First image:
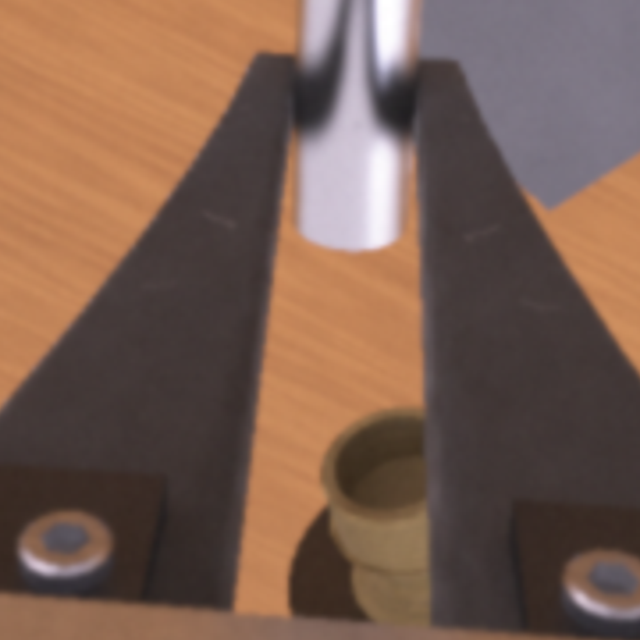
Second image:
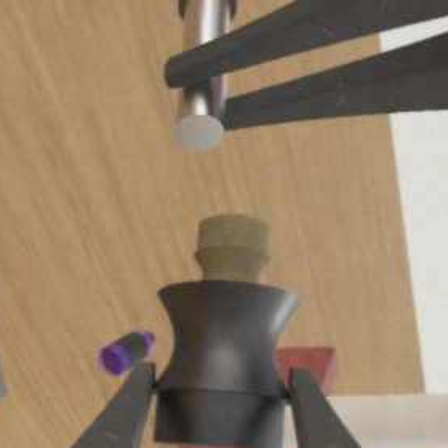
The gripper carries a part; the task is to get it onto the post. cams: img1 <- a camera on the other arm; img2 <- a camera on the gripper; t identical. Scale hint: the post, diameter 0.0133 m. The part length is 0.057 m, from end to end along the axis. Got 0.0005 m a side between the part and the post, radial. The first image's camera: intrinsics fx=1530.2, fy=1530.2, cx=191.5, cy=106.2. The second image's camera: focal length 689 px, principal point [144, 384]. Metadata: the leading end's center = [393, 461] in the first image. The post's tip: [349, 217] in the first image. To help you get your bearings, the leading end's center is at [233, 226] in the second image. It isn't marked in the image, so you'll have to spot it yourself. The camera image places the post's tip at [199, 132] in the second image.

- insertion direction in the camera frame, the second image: [0.08, -0.91, 0.40]
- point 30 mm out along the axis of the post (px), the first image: [340, 425]
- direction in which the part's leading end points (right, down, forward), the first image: [-0.30, -0.80, -0.52]
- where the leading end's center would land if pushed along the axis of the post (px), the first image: [406, 263]
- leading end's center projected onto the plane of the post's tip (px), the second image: [236, 142]
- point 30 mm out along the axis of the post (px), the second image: [193, 224]
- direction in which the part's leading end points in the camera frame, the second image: [0.09, -0.99, 0.11]
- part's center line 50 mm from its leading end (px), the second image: [218, 420]
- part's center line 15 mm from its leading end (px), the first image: [421, 545]

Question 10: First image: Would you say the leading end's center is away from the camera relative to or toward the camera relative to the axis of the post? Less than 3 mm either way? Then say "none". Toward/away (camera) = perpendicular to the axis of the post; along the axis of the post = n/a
toward

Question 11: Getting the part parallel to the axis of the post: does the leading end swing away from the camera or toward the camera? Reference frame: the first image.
away
